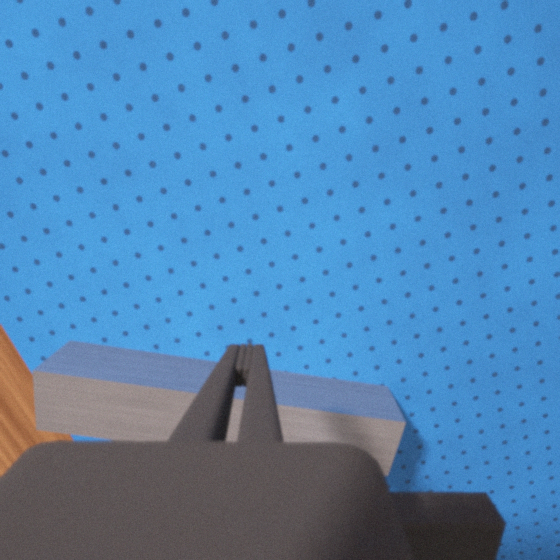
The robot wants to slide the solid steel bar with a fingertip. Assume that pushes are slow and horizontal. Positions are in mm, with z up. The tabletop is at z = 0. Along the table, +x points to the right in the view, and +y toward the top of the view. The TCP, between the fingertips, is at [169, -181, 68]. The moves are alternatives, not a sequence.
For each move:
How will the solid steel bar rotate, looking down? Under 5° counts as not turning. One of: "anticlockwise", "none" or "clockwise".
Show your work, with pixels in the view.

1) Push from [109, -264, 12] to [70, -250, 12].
Center of mass: [225, 406]
Path: [153, 431] to [80, 411]
Looking along the push, its line passes 32 mm left of the center of mass.
The fingertip meets that side 80° from head-on, so it slides along it, and the force ends up near the center of mass.
Answer: none

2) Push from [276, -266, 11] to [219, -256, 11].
Center of mass: [225, 406]
Path: [449, 431] to [350, 418]
The line of the push goes through the center of mass.
That leaves almost no lever to turn it.
Answer: none
